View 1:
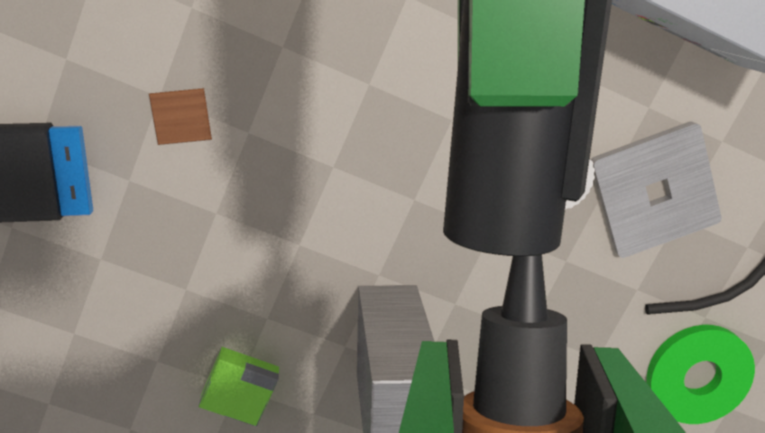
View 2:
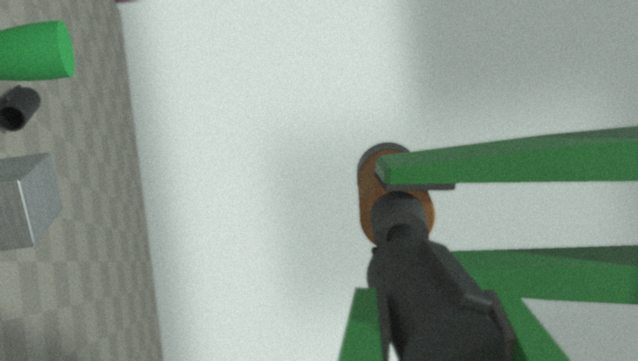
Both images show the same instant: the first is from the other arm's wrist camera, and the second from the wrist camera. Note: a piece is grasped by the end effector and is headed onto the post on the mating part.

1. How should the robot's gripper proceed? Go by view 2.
Swing the piece's rear end 8 degrees left, pivoting on its leading end. Move the piece 1.0 mm right and 4.1 mm towards the camera. Then guide it straight on.
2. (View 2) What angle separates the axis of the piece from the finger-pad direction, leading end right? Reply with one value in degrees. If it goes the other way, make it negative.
-7
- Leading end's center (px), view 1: x=501, y=237
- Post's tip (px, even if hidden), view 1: x=527, y=253
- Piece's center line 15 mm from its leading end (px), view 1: x=511, y=141
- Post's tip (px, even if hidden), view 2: x=405, y=253
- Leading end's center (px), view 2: x=405, y=274
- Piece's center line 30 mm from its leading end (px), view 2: x=439, y=333
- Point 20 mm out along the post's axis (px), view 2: x=413, y=290
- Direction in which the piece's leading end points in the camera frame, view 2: [-0.09, -0.24, 0.97]
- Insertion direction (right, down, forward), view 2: [0.04, -0.28, 0.96]
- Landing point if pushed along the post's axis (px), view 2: x=404, y=270
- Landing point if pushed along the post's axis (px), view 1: x=500, y=252
